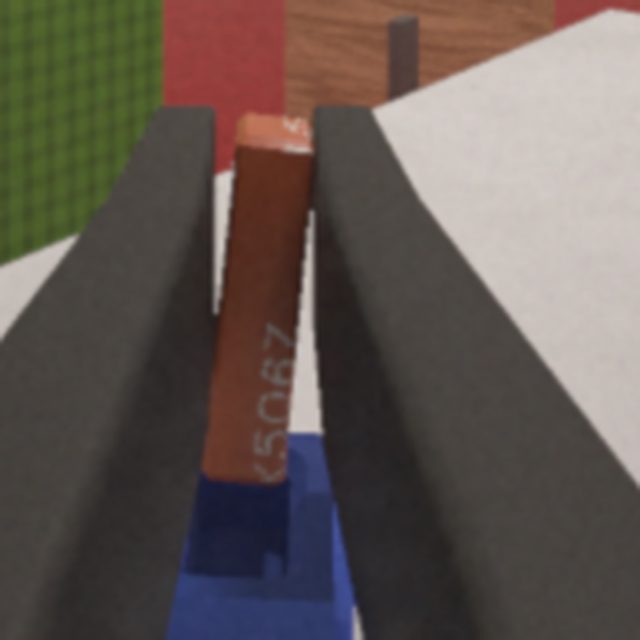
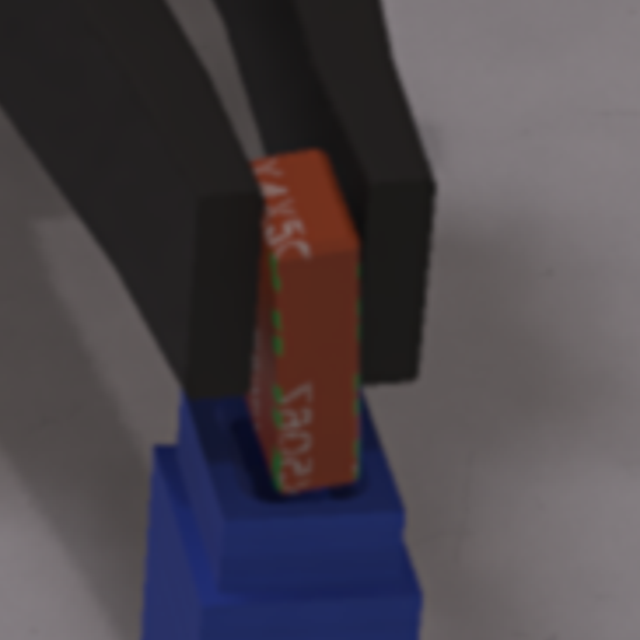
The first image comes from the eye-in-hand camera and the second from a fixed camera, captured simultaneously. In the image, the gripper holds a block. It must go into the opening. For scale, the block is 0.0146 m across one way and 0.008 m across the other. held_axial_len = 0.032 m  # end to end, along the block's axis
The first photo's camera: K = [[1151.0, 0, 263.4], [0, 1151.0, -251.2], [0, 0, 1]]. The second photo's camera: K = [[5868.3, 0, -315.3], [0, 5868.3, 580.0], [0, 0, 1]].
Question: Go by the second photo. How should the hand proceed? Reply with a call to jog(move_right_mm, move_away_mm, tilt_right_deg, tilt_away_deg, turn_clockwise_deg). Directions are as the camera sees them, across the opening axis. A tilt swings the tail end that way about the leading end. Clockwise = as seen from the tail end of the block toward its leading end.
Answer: jog(-1.0, 3.7, 4, 10, 3)
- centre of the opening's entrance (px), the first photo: (240, 505)
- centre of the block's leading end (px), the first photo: (242, 452)
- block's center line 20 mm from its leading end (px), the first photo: (264, 243)
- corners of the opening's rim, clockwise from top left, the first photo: (200, 453), (291, 456), (286, 565), (181, 562)
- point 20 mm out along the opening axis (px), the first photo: (240, 299)
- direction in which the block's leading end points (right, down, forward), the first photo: [-0.11, 0.98, -0.15]
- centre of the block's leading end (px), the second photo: (301, 443)
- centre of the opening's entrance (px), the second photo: (291, 446)
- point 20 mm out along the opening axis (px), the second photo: (305, 273)
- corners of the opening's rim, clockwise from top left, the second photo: (229, 404), (323, 399), (355, 489), (258, 494)
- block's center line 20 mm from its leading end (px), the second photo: (300, 290)
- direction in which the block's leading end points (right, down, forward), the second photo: [0.08, 0.71, 0.70]
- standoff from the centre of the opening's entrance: 2.8 mm
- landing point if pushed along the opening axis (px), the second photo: (299, 467)
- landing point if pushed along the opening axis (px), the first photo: (242, 480)
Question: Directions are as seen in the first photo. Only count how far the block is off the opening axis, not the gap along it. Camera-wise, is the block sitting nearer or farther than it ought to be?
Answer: farther
